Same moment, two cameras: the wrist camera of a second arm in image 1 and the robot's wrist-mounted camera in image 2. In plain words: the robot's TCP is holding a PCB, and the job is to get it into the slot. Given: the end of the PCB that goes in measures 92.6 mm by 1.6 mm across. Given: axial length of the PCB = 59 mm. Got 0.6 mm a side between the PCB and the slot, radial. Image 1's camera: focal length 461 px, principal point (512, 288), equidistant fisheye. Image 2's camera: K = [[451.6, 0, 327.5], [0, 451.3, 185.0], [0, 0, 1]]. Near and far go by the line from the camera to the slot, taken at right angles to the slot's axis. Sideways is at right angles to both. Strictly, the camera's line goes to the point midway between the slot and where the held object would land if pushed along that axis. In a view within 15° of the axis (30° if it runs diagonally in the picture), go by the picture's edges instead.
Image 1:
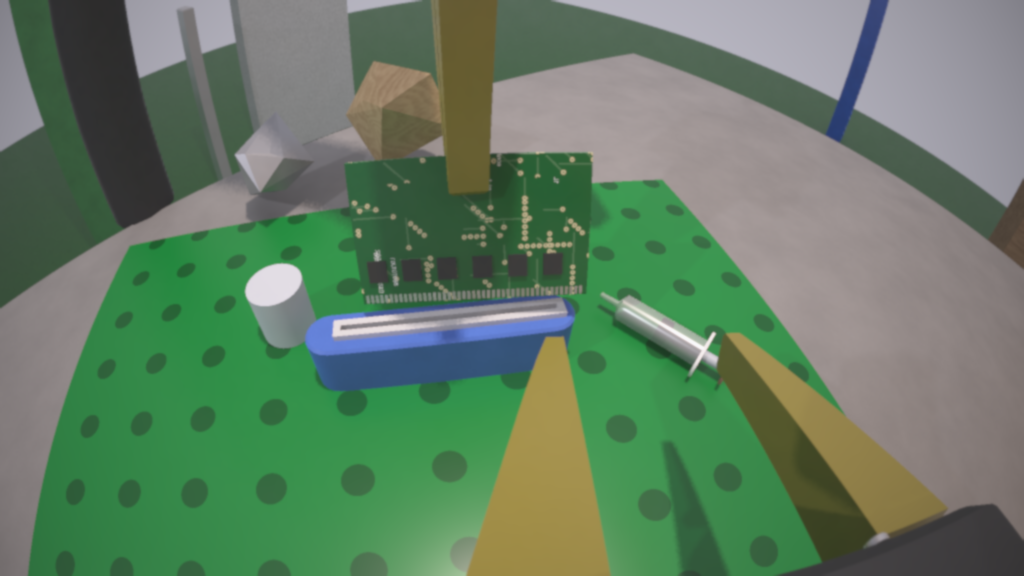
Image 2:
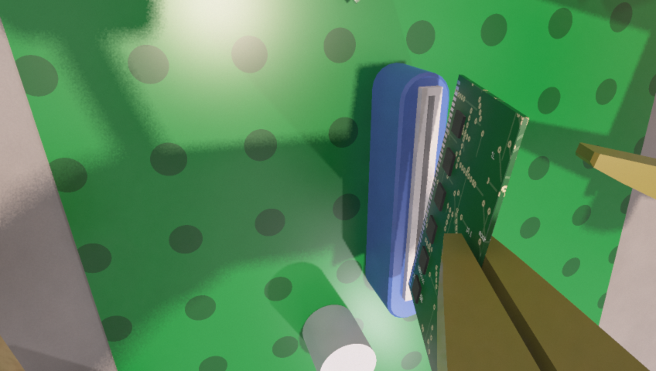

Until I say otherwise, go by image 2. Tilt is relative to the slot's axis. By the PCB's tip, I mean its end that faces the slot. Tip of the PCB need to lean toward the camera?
Yes
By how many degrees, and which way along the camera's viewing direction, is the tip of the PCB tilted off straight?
13.9° away from the camera
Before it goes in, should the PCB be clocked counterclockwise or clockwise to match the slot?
counterclockwise
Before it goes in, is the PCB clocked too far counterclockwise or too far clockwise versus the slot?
clockwise
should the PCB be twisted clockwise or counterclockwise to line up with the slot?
counterclockwise
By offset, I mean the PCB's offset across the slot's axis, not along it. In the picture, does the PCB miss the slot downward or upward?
It misses upward in the picture.
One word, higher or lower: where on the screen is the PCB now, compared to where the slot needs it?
higher
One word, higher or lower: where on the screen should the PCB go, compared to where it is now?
lower
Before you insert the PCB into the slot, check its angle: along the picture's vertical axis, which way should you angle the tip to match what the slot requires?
Down
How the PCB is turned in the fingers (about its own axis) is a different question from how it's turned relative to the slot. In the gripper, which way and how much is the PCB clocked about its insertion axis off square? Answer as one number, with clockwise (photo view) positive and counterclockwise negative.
7.4°
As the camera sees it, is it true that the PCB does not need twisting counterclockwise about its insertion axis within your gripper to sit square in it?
No
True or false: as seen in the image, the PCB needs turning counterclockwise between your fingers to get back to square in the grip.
True
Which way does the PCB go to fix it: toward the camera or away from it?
Away from the camera, 8 mm.
